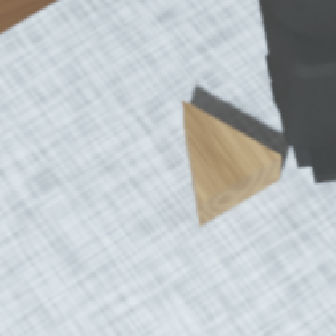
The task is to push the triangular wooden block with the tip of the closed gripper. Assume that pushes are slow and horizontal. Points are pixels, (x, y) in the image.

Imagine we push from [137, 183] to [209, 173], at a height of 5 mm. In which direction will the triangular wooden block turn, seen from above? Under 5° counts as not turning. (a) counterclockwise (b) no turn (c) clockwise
b
